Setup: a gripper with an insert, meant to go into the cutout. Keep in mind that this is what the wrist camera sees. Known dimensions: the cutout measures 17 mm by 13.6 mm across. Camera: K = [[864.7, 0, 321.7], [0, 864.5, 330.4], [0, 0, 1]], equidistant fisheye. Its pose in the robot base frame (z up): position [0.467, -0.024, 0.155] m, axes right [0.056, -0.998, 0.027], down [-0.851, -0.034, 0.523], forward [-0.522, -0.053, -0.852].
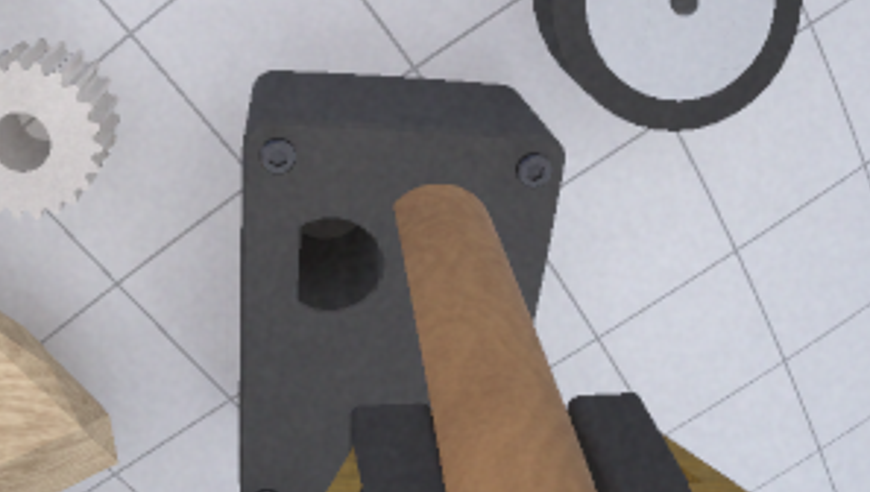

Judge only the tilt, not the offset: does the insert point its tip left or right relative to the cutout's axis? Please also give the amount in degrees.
right, 1°
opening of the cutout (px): (330, 266)

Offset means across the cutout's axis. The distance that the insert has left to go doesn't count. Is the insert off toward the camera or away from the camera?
toward the camera

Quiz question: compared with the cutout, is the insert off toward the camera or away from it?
Toward it

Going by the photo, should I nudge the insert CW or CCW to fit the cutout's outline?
Nudge it 21° CW.
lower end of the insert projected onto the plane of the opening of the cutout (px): (420, 186)
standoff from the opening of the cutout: 0.0180 m
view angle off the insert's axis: 27°
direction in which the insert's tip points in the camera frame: [-0.01, -0.54, 0.84]

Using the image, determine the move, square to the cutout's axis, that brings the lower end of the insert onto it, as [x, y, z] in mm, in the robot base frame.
[-14.7, 13.2, 0.0]

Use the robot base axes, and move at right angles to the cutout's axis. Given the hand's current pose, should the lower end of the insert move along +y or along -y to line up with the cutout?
+y
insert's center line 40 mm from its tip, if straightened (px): (493, 410)
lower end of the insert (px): (436, 235)

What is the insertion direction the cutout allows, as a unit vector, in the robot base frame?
[0.00, 0.00, -1.00]
